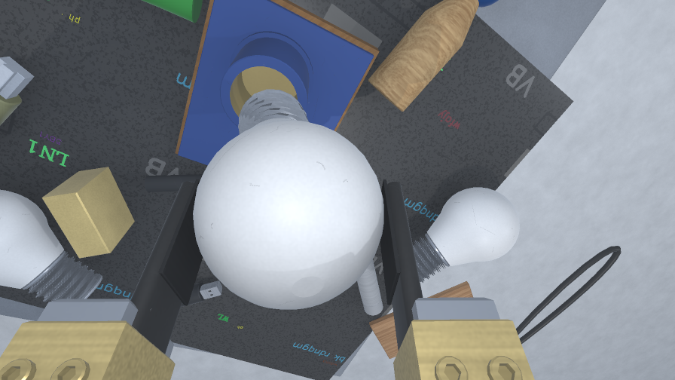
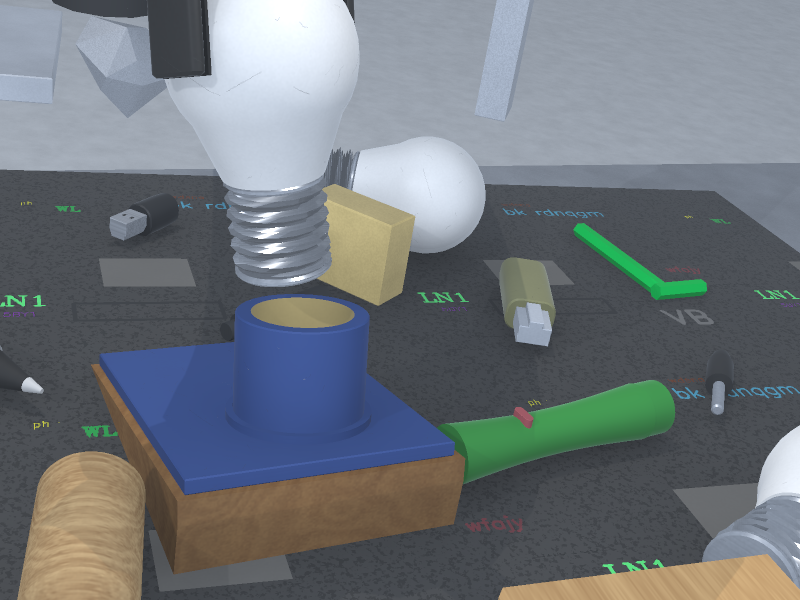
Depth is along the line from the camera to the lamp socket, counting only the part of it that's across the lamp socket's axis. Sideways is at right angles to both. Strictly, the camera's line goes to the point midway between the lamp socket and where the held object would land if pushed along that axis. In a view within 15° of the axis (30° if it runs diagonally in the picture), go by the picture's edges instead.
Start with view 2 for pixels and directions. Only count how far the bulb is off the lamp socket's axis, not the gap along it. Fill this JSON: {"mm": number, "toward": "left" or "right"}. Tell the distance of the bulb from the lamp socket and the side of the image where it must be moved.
{"mm": 5, "toward": "right"}
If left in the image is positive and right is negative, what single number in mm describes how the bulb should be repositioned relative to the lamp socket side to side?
-5 mm
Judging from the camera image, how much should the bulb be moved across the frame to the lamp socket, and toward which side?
5 mm toward the right
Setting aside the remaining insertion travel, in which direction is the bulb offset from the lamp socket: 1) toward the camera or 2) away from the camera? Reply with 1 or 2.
1
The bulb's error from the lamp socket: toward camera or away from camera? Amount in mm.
Toward camera, 1 mm.
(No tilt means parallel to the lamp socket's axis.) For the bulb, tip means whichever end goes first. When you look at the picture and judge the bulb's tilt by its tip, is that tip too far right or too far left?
The tip is too far right.
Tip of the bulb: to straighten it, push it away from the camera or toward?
Toward
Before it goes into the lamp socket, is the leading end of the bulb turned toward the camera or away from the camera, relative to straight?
away
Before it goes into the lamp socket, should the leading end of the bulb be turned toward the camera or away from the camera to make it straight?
toward
